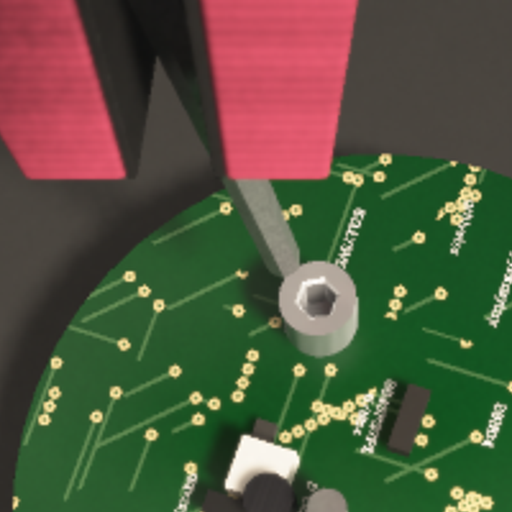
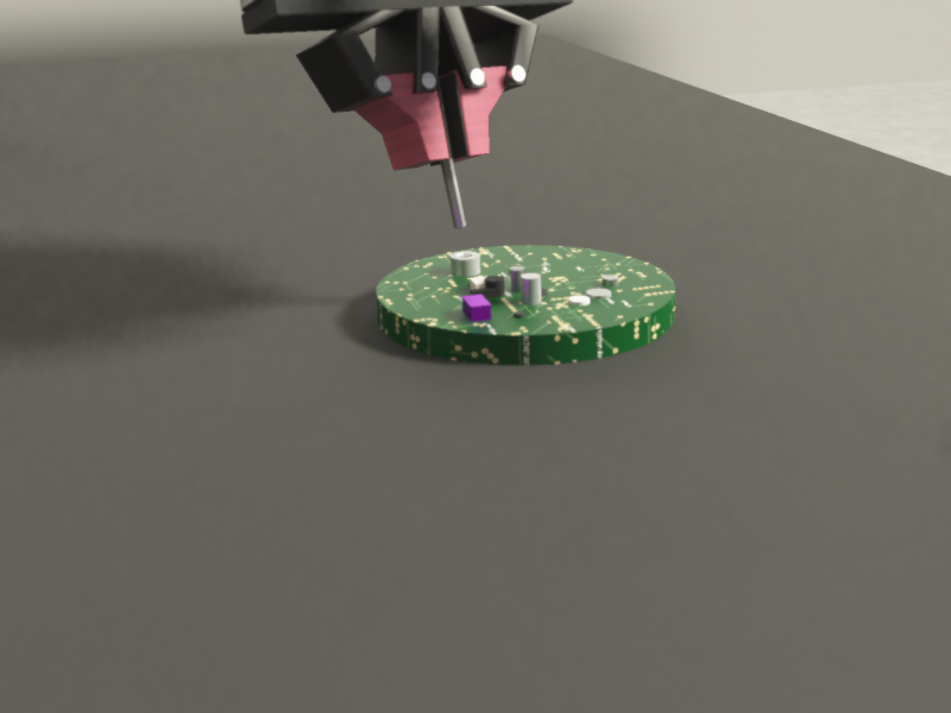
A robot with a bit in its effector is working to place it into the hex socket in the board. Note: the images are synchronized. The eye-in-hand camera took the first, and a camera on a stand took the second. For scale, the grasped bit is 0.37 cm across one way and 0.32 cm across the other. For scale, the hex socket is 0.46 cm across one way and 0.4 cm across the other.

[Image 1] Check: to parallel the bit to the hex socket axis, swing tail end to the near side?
Yes

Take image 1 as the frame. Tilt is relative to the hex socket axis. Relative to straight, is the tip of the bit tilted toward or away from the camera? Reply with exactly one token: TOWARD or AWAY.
TOWARD

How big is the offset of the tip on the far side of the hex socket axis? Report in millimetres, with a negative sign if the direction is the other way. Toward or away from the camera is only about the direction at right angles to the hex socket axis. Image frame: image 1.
-1.2

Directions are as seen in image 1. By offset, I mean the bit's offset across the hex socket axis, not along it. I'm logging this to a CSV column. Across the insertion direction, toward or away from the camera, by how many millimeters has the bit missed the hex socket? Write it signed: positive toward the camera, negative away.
1.2

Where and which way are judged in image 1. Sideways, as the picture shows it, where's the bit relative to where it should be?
Too far left

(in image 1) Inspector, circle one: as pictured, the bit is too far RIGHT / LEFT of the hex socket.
Left

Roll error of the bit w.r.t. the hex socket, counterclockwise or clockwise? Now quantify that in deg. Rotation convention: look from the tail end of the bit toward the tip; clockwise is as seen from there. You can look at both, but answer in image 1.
Counterclockwise, 19.1°
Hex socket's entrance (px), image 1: (317, 298)
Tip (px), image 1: (285, 263)
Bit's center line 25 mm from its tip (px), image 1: (182, 47)
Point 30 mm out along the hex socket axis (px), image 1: (287, 89)
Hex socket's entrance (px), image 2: (464, 255)
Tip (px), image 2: (460, 227)
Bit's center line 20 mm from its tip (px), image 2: (447, 164)
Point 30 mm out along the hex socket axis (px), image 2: (462, 160)
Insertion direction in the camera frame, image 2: [0.02, 0.94, 0.35]
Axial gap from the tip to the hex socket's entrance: 9.9 mm
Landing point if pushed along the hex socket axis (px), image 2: (461, 258)
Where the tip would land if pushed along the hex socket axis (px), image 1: (295, 312)
